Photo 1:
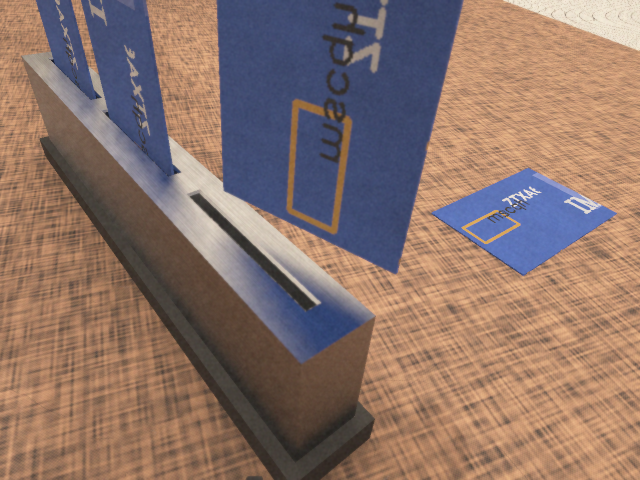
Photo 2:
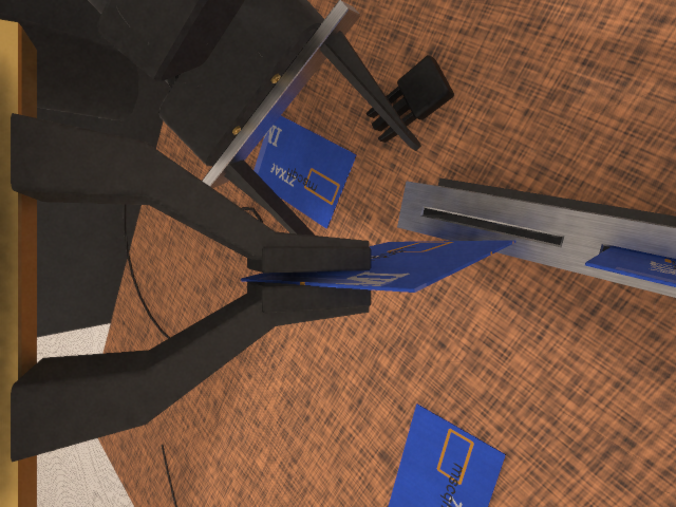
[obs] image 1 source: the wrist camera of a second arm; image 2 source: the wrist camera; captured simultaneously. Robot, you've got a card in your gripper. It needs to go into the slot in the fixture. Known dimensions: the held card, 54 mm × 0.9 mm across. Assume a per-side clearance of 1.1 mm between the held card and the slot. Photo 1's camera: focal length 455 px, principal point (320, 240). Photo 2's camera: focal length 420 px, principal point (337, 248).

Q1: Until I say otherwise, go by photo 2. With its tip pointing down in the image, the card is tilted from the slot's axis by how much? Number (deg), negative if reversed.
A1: -4.5
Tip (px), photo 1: (301, 228)
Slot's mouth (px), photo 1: (245, 241)
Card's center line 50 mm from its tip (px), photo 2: (386, 261)
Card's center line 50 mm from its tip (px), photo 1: (319, 7)

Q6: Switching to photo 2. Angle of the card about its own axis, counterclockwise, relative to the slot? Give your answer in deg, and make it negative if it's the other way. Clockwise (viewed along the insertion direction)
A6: 14.3

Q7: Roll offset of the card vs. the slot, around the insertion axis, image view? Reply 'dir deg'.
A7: ccw 14.3
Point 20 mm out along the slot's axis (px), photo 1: (241, 176)
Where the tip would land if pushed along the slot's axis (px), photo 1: (300, 250)
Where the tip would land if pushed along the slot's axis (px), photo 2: (453, 241)

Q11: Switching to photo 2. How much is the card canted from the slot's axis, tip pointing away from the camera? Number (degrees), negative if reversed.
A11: 1.0

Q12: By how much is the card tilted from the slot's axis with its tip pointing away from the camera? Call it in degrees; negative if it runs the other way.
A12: 1.0
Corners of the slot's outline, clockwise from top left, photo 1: (189, 194), (198, 191), (316, 302), (306, 308)

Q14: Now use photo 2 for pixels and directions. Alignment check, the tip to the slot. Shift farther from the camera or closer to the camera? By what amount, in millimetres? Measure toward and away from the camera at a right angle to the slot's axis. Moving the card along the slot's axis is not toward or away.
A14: Closer, 13.9 mm

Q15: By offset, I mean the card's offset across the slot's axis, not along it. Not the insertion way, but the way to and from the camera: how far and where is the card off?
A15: 13.9 mm too far from the camera

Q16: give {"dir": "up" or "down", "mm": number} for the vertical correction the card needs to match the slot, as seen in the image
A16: {"dir": "up", "mm": 5.8}

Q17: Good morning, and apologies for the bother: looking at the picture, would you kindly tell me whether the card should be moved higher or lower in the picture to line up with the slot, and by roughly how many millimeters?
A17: Higher, by 5.8 mm

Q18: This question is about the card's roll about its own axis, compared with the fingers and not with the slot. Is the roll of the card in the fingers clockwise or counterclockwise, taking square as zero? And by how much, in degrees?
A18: Counterclockwise, 0.1°
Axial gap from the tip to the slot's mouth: 7.5 mm
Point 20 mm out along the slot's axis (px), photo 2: (467, 225)
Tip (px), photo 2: (446, 242)
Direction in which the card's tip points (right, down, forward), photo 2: [0.59, -0.13, 0.80]
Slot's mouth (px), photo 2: (485, 224)

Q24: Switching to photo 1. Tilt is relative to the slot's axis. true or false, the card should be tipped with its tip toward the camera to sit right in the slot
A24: false

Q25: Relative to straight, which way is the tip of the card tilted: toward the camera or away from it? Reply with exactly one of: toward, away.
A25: toward
